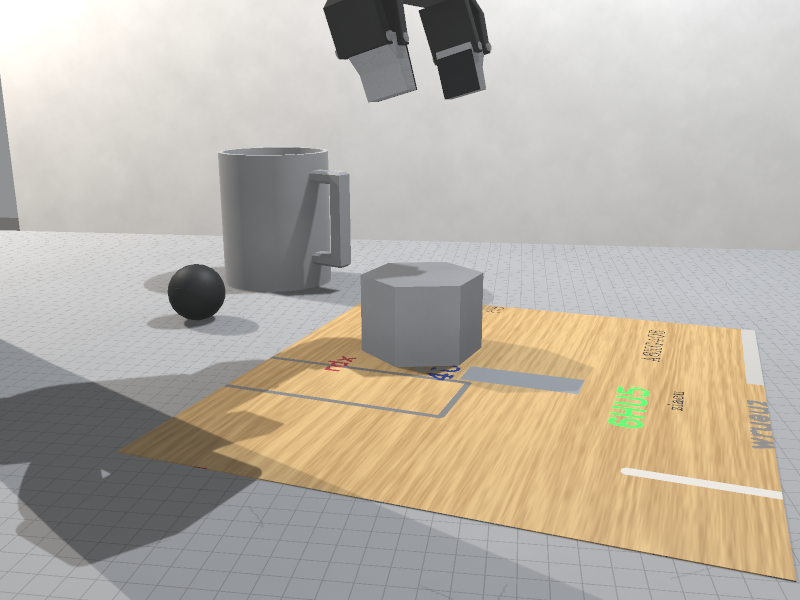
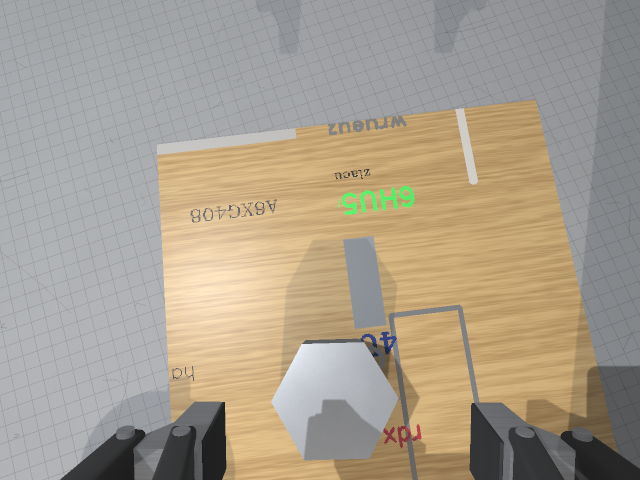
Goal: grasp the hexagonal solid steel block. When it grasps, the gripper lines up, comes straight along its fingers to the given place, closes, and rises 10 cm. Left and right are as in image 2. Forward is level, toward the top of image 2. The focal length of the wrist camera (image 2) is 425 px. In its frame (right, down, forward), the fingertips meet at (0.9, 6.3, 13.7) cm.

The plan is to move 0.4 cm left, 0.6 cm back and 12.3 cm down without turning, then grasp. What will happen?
It's held firmly, and lifts cleanly.
